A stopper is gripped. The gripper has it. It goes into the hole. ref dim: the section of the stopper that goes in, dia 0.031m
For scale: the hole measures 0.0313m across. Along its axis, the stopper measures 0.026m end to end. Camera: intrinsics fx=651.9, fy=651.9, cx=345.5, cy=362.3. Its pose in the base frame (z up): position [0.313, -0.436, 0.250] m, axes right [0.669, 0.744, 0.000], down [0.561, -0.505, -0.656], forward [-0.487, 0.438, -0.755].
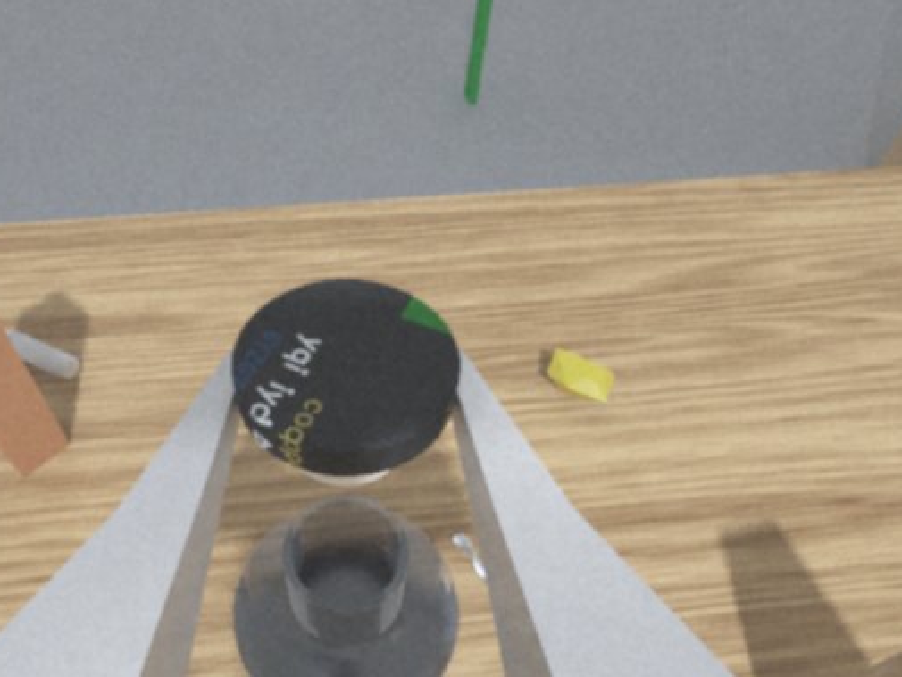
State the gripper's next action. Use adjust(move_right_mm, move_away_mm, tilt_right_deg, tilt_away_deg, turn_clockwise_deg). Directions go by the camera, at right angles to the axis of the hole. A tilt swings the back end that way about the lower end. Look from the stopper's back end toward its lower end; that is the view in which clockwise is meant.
adjust(0.1, 0.0, 0, 0, 0)

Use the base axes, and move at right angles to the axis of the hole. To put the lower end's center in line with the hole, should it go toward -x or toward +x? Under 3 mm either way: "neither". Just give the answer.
neither

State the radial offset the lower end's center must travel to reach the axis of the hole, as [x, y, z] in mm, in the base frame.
[0.1, 0.1, 0.0]

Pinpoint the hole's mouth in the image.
x=346, y=549

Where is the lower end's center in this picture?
x=345, y=432

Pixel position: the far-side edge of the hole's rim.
x=346, y=500

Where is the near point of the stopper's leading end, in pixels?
x=345, y=485

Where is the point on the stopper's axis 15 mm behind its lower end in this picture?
x=345, y=390

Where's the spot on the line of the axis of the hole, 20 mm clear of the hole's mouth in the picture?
x=346, y=516

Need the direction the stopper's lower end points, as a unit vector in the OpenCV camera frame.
[0.00, 0.66, 0.76]

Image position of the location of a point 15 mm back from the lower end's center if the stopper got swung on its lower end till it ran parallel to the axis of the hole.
x=345, y=390

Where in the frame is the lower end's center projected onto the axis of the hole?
x=346, y=432

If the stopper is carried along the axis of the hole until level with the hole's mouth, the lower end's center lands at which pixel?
x=345, y=549
